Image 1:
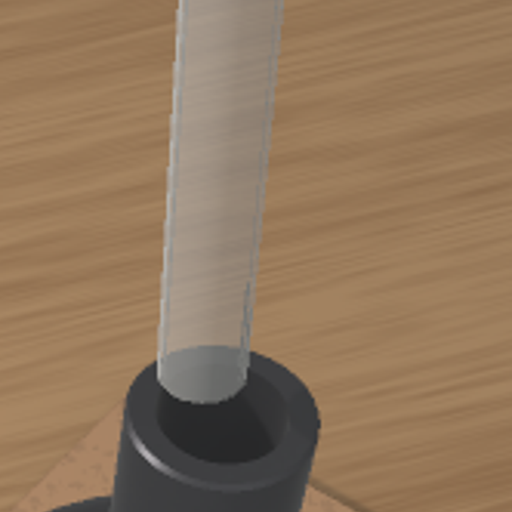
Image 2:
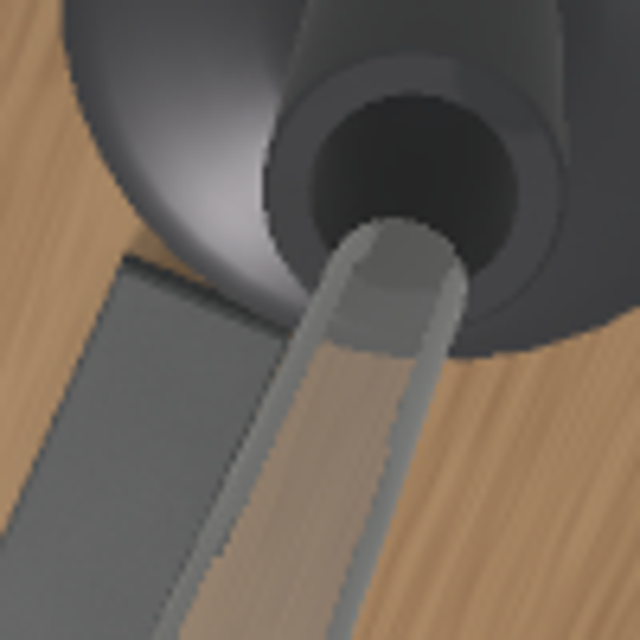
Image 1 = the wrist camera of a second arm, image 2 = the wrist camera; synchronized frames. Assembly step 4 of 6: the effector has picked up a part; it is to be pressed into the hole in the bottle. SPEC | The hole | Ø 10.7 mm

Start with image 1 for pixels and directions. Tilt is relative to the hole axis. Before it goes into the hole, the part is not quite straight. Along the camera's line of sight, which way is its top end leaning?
Away from the camera
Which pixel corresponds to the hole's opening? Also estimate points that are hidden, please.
(222,413)
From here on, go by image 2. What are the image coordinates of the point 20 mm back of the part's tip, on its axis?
(336,432)
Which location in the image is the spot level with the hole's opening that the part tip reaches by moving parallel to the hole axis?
(401,244)
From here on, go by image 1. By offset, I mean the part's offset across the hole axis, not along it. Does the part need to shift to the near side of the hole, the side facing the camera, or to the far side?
far
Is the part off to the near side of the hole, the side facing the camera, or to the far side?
near
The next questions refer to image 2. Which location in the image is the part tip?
(396,284)
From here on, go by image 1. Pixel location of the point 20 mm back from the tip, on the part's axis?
(217,169)
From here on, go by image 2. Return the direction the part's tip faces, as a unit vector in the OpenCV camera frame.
[0.23, -0.28, 0.93]
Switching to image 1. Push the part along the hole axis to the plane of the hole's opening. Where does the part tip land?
(192,424)
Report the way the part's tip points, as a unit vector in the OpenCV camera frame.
[0.09, 0.67, 0.74]
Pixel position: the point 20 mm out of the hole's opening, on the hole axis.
(256,234)
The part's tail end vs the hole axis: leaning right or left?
Left
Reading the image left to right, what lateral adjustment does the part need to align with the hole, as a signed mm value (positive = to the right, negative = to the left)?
+2 mm
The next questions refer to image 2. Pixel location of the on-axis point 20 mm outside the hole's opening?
(397,327)
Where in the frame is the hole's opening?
(413,194)
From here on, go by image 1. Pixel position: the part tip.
(201,372)
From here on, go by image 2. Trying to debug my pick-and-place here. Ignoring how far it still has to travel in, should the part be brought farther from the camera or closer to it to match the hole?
Closer
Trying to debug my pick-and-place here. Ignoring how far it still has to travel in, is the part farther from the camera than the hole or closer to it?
Farther
